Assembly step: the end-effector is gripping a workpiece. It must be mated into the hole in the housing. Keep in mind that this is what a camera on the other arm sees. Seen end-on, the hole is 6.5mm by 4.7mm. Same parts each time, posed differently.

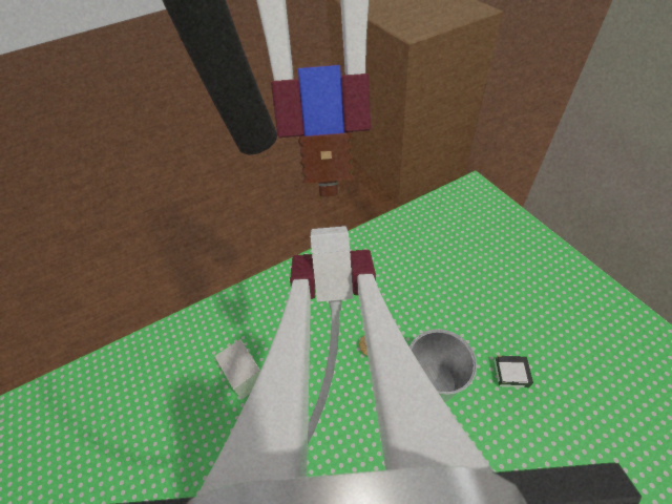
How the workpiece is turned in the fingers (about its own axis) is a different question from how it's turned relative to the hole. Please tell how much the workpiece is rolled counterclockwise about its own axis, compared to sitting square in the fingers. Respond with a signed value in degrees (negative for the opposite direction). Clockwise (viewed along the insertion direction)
0
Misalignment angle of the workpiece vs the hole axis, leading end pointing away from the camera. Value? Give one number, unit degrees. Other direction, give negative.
+6
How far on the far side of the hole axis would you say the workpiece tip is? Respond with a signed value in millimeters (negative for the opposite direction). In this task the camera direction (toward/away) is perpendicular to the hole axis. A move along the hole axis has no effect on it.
-4.6
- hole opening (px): [329, 230]
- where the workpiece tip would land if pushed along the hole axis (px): [332, 233]
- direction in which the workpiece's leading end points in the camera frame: [0.07, 0.93, 0.37]

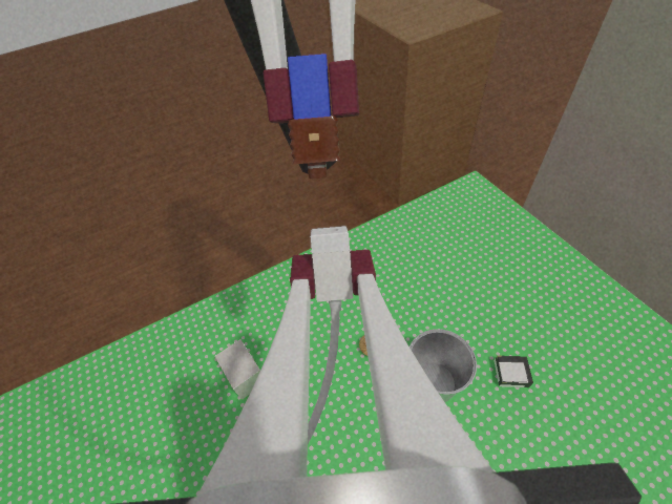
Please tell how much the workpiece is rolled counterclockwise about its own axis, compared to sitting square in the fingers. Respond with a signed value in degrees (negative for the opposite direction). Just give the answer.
+10
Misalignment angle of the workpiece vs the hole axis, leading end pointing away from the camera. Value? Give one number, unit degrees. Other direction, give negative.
0
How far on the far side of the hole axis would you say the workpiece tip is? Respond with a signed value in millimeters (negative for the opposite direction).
+3.0
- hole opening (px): [329, 230]
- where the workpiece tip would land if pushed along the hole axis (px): [322, 229]
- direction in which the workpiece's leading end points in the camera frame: [0.08, 0.96, 0.27]

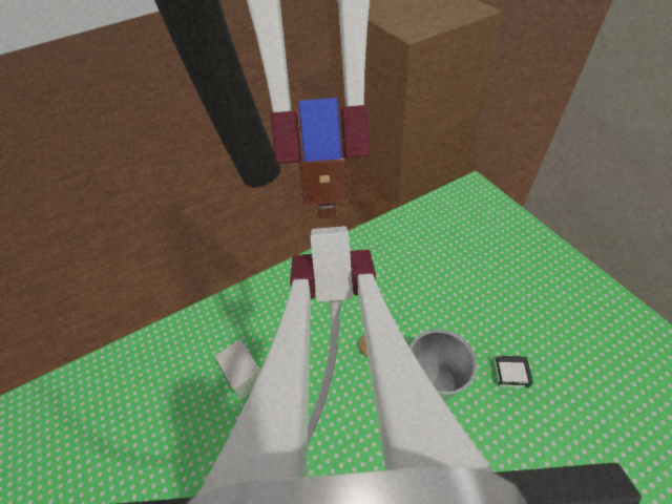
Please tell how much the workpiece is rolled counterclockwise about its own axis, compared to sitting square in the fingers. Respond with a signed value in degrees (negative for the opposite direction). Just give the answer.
0
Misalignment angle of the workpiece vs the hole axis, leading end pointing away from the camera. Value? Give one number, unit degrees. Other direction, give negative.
0
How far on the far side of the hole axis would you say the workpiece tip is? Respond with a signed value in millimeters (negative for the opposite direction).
0.0
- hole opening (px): [329, 230]
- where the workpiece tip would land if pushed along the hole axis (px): [329, 230]
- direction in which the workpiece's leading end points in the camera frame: [0.08, 0.96, 0.27]

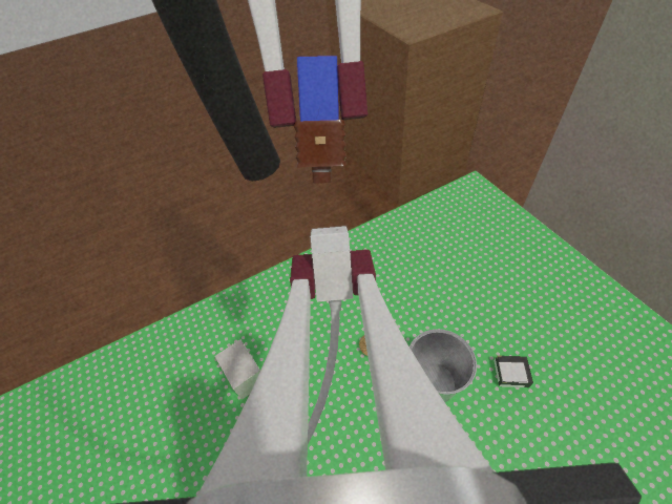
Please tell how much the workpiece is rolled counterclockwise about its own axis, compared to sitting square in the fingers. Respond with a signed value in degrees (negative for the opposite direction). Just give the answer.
0
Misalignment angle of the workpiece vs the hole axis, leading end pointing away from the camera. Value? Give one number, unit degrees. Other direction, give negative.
-1
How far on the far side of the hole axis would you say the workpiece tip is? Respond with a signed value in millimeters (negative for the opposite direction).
-1.4
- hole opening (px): [329, 230]
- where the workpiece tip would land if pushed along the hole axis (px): [326, 231]
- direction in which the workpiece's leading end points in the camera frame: [0.03, 0.97, 0.25]
